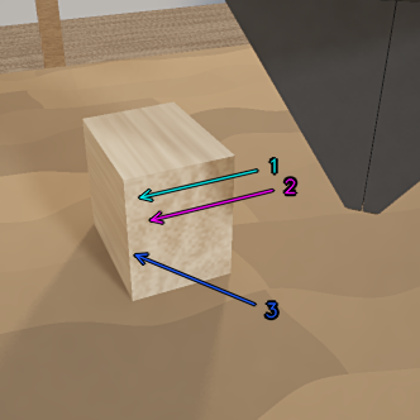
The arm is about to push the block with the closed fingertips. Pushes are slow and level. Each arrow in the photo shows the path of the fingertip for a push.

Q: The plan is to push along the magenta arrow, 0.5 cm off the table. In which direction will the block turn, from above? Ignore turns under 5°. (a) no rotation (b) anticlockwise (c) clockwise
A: b
